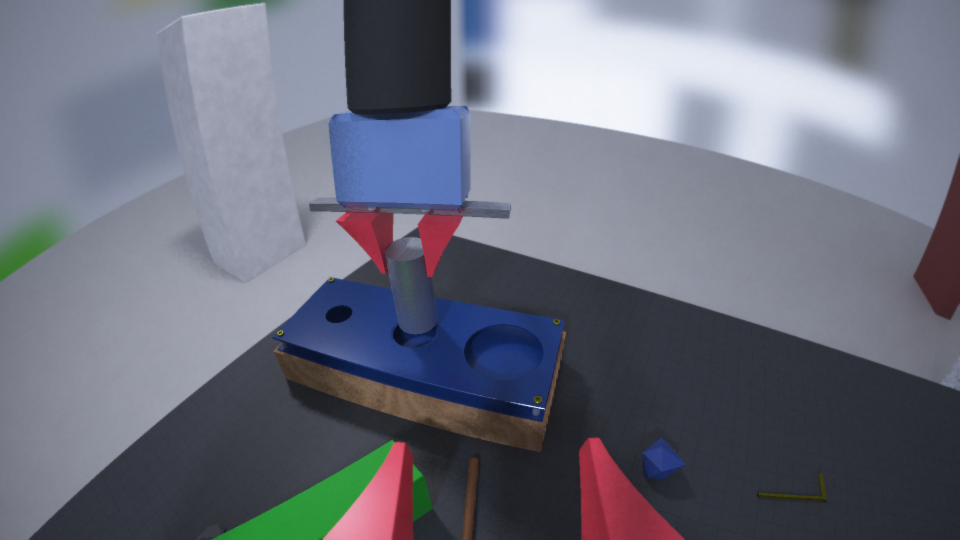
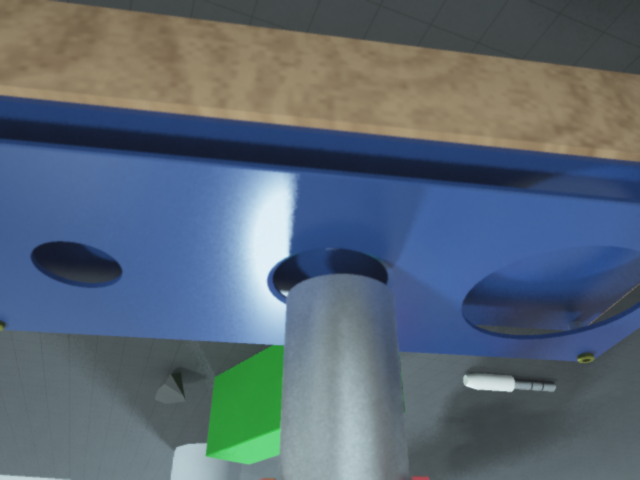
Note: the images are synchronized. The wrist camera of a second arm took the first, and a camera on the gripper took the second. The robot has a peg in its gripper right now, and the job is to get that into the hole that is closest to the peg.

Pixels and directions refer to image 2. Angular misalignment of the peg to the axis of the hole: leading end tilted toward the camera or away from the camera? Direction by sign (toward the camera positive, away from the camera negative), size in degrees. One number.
2
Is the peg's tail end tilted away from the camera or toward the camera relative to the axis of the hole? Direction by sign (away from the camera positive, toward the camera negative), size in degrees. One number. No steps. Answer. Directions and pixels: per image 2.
2
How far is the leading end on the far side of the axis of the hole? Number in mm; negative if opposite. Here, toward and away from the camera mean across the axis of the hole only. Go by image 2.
-4
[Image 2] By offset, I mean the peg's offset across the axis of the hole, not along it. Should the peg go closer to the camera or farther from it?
Farther
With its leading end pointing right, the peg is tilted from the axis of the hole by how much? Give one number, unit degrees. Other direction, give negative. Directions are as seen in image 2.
1
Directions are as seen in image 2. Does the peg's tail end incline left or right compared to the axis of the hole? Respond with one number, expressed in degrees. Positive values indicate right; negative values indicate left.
-1
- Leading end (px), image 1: (417, 320)
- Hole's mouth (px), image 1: (414, 331)
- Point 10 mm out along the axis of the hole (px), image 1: (412, 321)
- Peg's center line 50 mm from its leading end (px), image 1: (408, 264)
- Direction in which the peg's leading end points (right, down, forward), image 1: [0.02, 0.82, 0.57]
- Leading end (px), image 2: (340, 301)
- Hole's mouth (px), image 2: (330, 283)
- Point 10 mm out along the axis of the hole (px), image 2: (330, 315)
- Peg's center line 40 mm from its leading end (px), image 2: (343, 460)
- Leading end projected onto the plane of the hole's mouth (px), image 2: (339, 276)
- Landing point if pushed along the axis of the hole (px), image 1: (418, 328)
